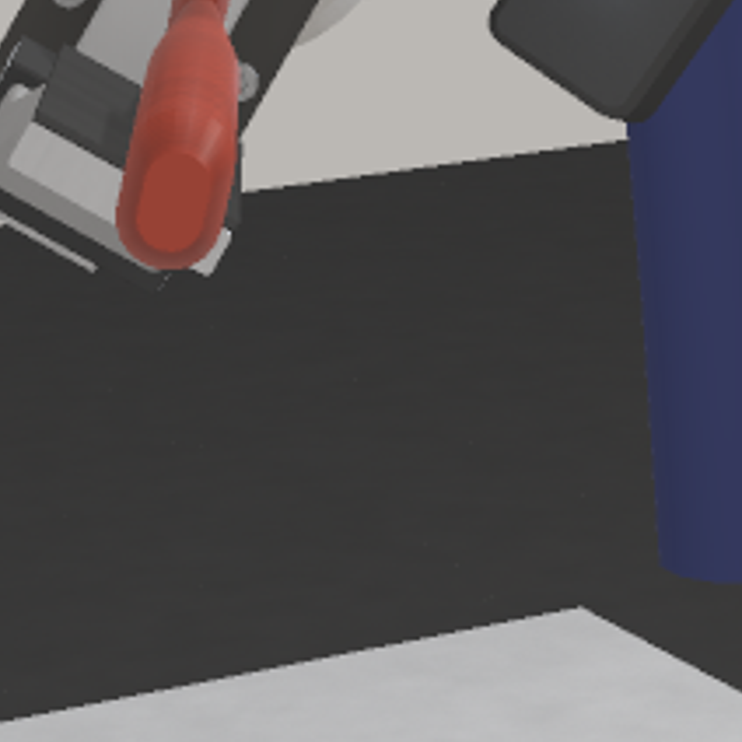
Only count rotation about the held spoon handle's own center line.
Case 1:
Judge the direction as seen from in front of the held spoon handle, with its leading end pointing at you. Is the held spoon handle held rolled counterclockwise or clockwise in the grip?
counterclockwise
